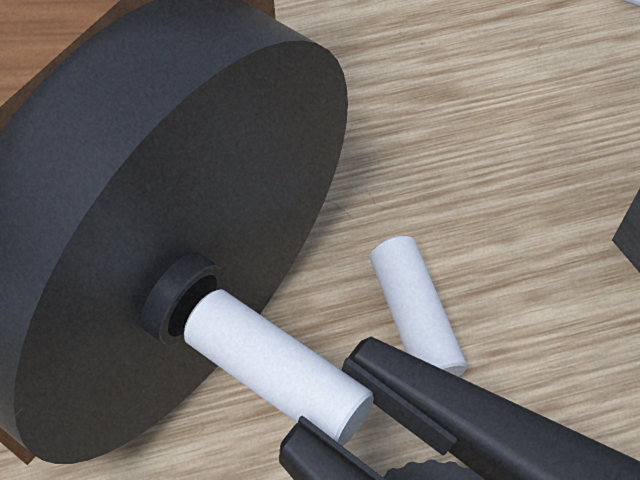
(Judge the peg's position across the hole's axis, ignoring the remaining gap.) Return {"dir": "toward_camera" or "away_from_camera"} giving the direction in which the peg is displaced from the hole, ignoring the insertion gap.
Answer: {"dir": "away_from_camera"}

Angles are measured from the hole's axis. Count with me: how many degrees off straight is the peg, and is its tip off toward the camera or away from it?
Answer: 3 degrees, away from the camera.
